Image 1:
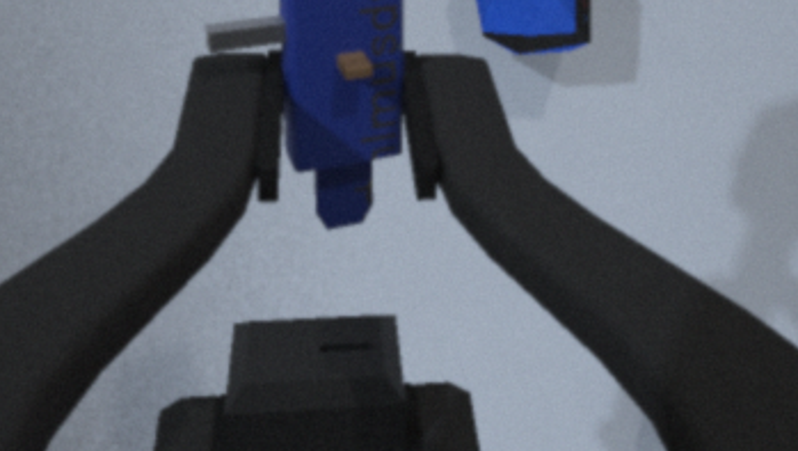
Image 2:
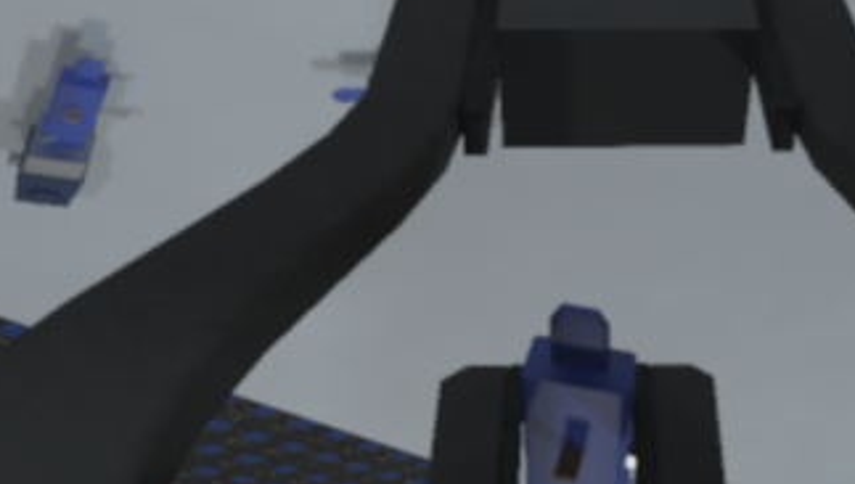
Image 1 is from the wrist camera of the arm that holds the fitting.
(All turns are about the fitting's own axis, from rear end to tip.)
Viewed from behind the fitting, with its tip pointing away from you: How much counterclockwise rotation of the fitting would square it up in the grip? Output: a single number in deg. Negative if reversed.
-14.1
